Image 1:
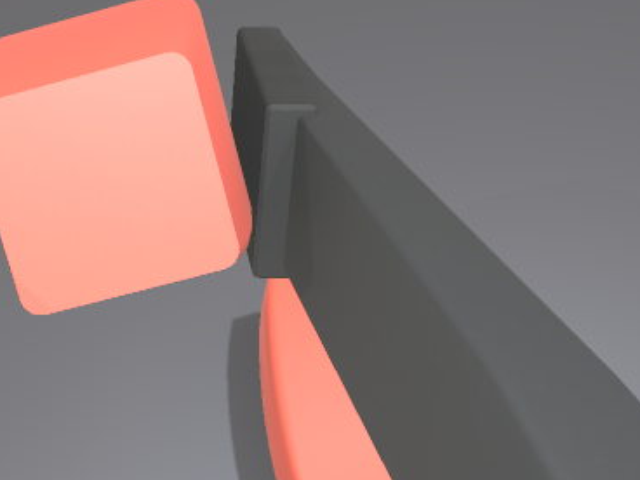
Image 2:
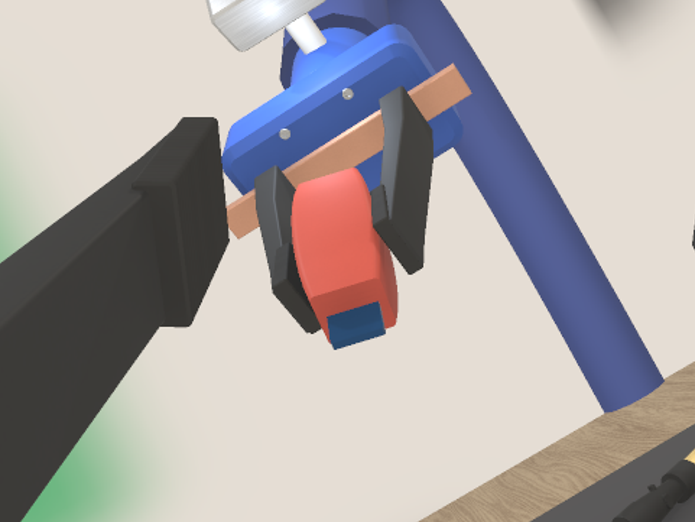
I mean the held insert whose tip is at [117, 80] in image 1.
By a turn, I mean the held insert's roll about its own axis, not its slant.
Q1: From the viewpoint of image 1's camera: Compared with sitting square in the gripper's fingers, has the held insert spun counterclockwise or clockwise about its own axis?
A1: Counterclockwise
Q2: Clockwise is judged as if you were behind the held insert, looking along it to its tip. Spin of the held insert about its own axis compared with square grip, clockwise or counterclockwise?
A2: Counterclockwise
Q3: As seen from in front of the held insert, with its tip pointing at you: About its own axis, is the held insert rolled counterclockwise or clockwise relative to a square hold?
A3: Clockwise
